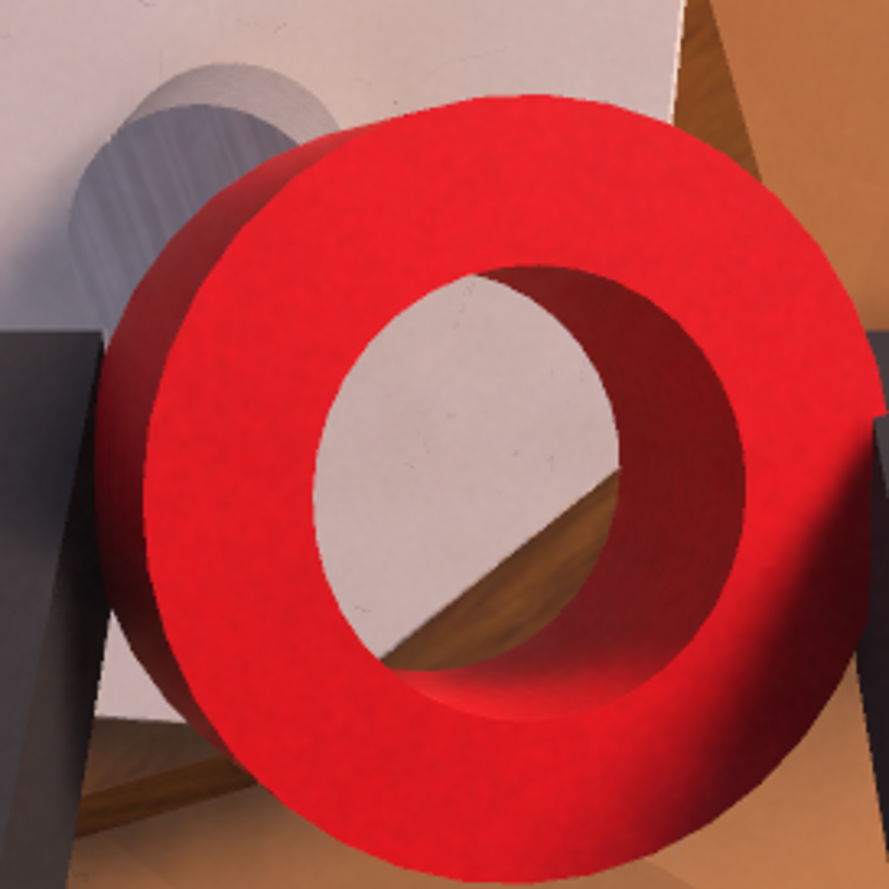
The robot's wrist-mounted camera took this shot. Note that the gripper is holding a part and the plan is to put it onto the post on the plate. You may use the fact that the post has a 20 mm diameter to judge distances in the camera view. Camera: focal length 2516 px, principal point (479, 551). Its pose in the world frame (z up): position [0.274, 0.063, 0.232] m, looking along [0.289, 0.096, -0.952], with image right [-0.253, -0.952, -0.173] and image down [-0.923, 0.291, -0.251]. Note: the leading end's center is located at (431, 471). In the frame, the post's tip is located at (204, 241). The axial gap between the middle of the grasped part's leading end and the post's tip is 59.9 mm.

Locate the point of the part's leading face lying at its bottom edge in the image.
(454, 811)
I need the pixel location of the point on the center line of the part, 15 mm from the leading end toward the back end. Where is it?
(526, 492)
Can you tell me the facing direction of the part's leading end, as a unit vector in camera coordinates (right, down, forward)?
[-0.30, -0.09, 0.95]
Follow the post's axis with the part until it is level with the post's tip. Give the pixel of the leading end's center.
(446, 240)
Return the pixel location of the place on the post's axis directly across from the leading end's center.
(81, 472)
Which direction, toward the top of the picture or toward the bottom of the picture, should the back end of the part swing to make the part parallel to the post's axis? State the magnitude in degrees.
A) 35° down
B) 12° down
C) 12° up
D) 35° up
B
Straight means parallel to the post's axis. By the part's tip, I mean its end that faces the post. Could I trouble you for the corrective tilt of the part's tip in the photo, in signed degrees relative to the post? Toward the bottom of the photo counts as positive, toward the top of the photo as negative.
-12°
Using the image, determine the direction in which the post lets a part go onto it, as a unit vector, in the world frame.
[0.56, 0.00, -0.83]
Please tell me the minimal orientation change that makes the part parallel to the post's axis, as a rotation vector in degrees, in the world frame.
[-17, -6, -12]
